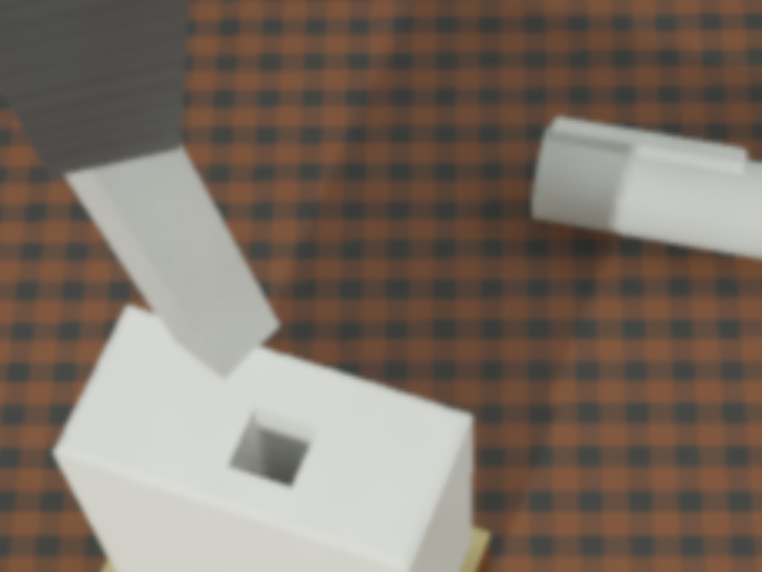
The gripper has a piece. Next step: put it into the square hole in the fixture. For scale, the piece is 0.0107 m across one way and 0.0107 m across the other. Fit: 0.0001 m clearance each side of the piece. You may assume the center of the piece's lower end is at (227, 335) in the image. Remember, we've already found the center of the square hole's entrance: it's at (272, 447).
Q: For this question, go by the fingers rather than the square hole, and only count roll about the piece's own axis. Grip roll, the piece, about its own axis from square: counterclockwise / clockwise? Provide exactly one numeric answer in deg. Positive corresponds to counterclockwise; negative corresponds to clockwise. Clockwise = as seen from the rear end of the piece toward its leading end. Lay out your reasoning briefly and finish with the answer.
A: Across its leading end, its midline runs from (200, 362) to (254, 308)
Square in the fingers, that would run from (191, 349) to (263, 321)
So it's rolled about 30° counterclockwise
Answer: +30

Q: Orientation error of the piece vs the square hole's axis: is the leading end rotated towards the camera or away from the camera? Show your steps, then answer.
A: Leading end at (227, 335)
30 mm back along its center line: (141, 192)
If it were straight, that would be at (192, 203)
The difference has a component of 26.5 px away from the camera
At about 6.98 px/mm, that's 26.5 / 6.98 = 3.8 mm
Its rear end leans asin(3.8 / 30) = 7° that way, so its leading end points towards the camera
Answer: Towards

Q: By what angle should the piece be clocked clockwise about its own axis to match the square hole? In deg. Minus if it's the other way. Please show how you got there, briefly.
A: Across its leading end, its midline runs from (200, 362) to (254, 308)
Matched to the square hole, that would run from (212, 368) to (242, 303)
So it's rolled about 23° clockwise
Answer: -23

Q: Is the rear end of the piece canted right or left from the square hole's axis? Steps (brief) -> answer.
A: Leading end at (227, 335)
30 mm back along its center line: (141, 192)
If it were straight, that would be at (192, 203)
The difference has a component of 46.7 px left
At about 8.38 px/mm, that's 46.7 / 8.38 = 5.6 mm
Its rear end leans asin(5.6 / 30) = 11° that way, so its leading end points right
Answer: Left

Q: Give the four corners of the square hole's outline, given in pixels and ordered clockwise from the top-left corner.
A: (253, 407), (318, 428), (292, 488), (226, 466)

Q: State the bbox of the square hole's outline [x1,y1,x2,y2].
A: [226, 407, 318, 488]

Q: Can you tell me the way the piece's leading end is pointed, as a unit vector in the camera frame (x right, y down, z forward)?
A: [0.24, 0.40, 0.88]

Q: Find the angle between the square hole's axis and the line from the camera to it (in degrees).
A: 28 degrees

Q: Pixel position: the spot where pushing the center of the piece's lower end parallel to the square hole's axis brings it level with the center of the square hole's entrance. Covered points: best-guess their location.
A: (256, 441)

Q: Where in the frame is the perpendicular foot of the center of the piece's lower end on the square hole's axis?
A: (246, 342)
